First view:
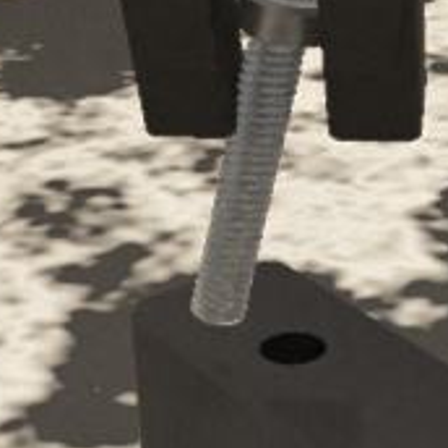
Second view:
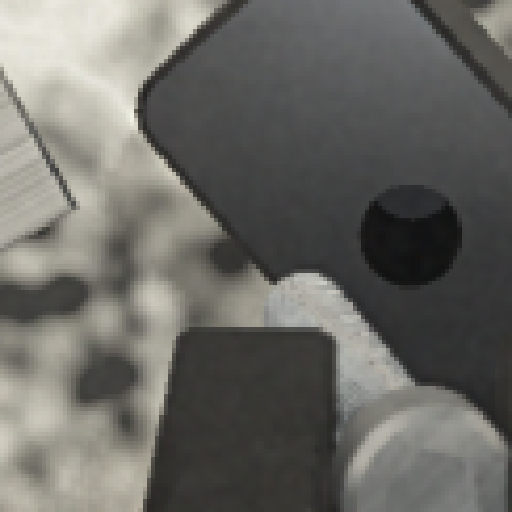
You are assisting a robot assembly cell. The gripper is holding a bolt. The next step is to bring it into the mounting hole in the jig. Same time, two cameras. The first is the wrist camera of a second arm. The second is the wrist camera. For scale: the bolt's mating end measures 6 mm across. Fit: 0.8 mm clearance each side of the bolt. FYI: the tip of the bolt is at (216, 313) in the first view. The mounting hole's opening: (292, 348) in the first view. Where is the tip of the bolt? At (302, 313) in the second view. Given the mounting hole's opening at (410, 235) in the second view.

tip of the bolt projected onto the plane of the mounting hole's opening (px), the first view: (219, 363)

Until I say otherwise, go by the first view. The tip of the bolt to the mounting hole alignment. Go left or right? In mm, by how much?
right, 8.1 mm

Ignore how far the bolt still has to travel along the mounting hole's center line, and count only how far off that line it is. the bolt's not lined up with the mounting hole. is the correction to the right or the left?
to the right
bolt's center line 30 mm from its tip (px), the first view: (275, 52)

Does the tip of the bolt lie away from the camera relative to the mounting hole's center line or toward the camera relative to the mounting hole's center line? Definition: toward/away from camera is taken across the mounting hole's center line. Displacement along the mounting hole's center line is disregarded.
toward
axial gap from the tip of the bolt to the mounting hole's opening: 6.2 mm
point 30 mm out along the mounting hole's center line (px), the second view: (407, 355)
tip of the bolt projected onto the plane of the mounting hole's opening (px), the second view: (307, 290)

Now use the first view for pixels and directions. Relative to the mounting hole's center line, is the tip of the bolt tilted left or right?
left

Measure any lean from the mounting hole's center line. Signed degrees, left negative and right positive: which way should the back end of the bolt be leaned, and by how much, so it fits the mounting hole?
-14°

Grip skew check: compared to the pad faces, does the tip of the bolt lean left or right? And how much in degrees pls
left, 14 deg
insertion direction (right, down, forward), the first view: [0.03, 0.88, 0.47]
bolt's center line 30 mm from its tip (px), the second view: (403, 458)

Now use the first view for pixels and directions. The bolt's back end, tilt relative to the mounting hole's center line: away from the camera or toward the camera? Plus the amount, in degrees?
toward, 3 deg

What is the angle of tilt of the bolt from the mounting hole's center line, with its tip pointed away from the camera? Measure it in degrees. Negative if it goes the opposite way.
3

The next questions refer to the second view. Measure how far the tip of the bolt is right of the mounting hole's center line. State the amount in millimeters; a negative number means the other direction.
-7.5

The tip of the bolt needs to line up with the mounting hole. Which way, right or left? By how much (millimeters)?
right, 7.5 mm
